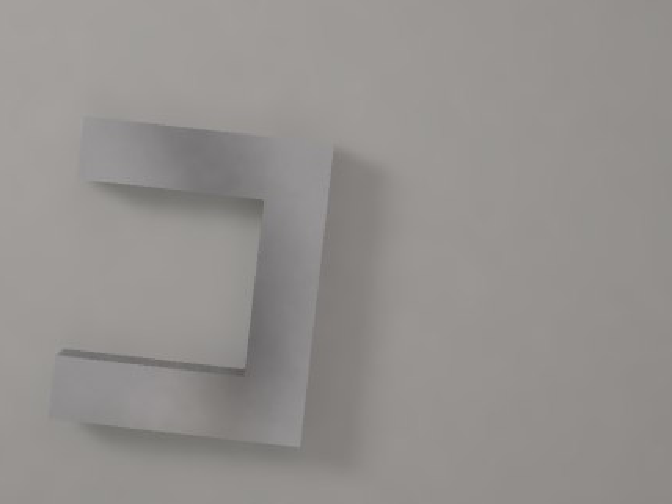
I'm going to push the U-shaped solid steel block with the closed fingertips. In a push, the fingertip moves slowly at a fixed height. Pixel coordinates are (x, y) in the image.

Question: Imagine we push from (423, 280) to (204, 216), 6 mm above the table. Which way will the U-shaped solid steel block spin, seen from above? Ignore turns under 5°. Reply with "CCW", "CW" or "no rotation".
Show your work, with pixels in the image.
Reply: In the image, it goes mostly left.
The center of mass is at (217, 281).
The push's line passes above the center of mass.
Pushing left, above the center of mass, turns it counterclockwise.
Answer: CCW
